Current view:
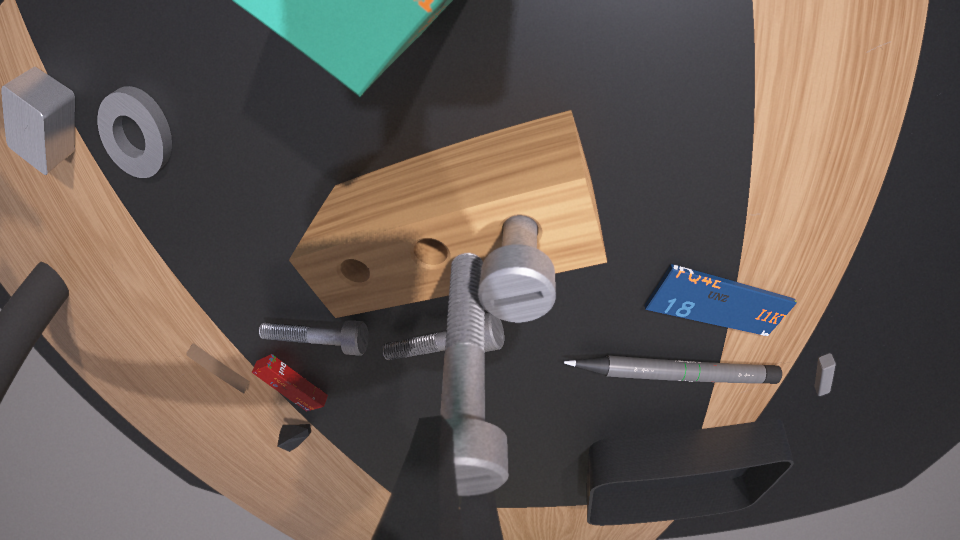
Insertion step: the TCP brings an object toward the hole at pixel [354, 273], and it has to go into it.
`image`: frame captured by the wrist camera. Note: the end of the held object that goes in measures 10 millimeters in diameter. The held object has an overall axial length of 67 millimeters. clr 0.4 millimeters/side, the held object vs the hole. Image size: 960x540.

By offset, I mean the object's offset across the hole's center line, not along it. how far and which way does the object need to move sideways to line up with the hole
33.4 mm left
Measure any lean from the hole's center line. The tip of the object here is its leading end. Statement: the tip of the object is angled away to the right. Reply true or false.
false
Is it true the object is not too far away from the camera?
Yes
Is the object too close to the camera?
Yes.
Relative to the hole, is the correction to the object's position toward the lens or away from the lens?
Away from the lens
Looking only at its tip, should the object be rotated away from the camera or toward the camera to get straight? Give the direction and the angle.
Toward the camera, 4°
